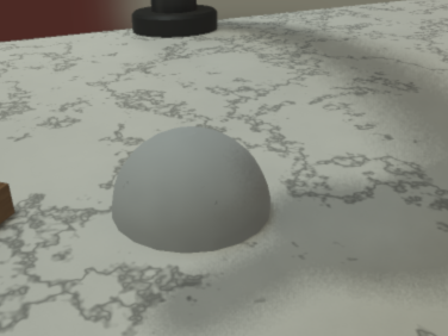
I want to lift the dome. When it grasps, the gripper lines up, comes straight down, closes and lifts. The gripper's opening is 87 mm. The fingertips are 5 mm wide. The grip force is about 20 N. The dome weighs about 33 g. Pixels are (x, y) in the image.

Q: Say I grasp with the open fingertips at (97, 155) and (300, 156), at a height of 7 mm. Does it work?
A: No.
